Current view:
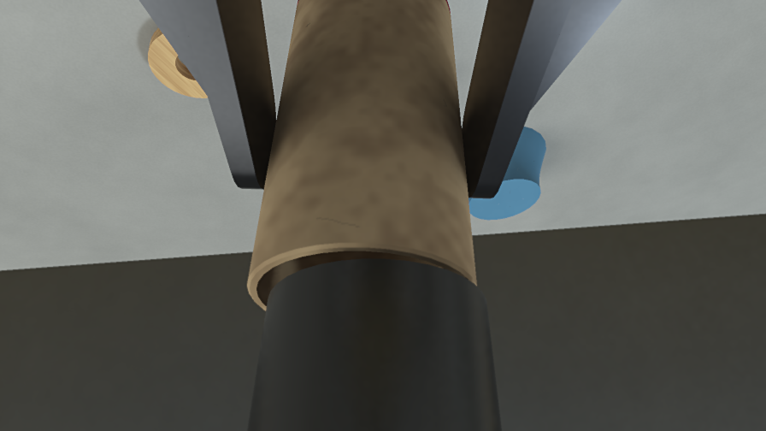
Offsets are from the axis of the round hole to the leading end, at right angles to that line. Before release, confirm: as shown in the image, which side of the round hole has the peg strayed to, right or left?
Right
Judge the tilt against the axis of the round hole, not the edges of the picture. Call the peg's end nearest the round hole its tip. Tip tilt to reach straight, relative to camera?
2.1° toward the camera.
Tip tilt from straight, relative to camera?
2.1° away from the camera.
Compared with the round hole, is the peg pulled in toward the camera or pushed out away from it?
Pulled in
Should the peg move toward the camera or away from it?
away
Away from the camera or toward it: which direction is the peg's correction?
Away from the camera.
